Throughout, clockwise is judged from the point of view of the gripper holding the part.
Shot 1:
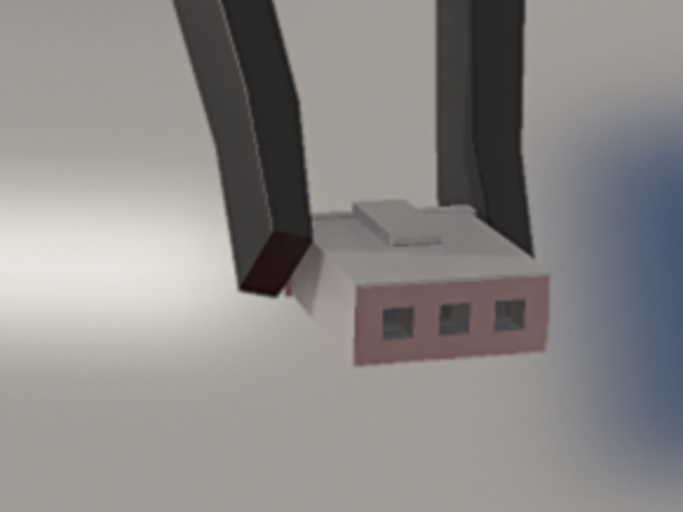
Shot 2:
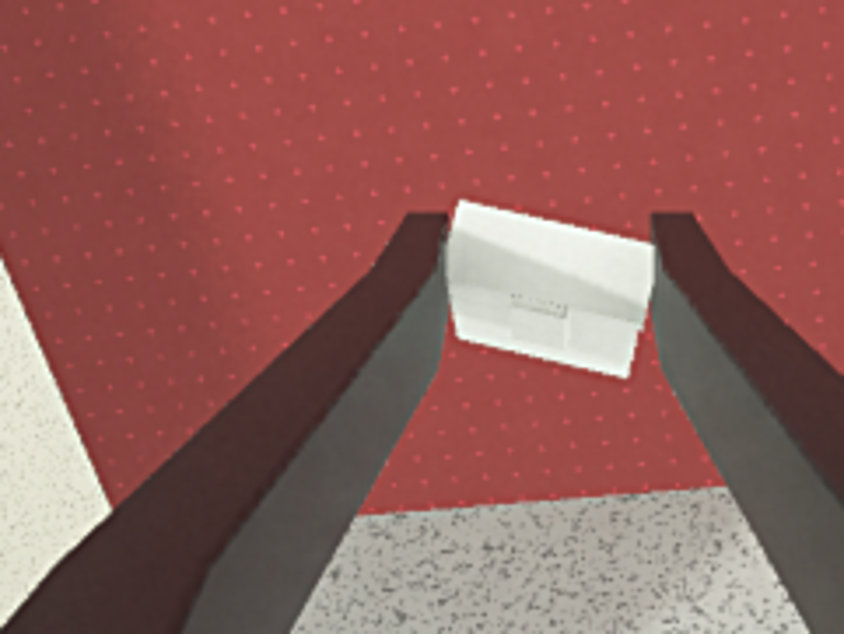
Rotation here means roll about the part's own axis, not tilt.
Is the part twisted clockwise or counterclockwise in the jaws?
clockwise
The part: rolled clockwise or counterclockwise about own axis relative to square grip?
clockwise
